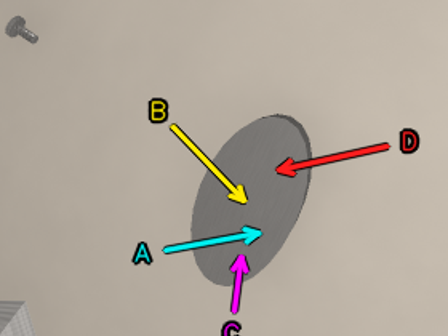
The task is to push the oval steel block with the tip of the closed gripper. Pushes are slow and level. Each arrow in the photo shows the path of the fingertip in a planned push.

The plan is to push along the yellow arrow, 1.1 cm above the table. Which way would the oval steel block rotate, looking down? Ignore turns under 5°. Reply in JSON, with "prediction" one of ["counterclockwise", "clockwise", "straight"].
{"prediction": "straight"}
